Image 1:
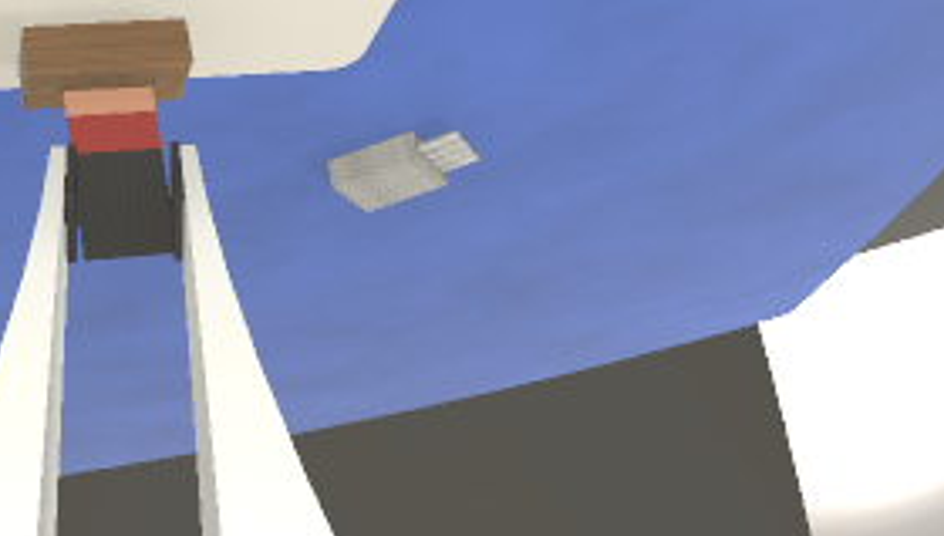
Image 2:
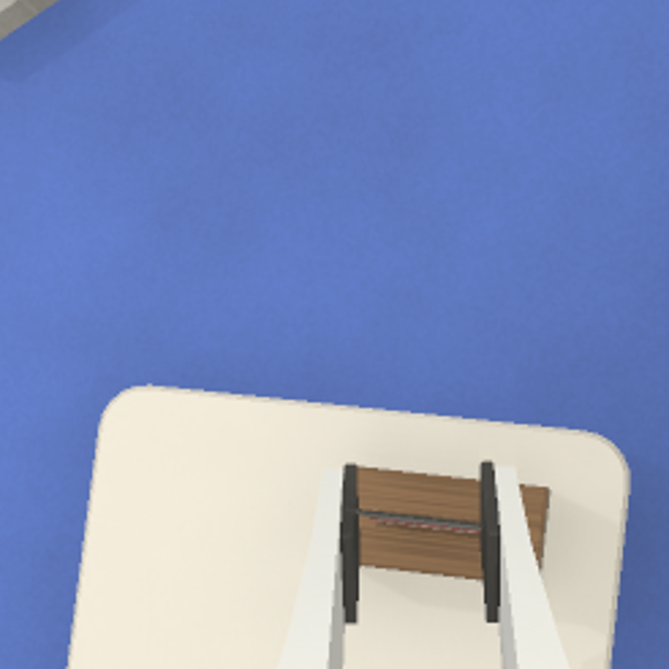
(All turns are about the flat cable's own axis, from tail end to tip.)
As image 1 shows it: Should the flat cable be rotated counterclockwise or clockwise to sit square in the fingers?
counterclockwise

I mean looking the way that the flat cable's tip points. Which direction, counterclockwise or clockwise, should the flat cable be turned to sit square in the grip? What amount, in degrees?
counterclockwise, 8 deg

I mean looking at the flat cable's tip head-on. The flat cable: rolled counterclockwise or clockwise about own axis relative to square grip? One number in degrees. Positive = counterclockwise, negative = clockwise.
8

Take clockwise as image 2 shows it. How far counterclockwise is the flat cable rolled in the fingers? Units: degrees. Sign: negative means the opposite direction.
-8
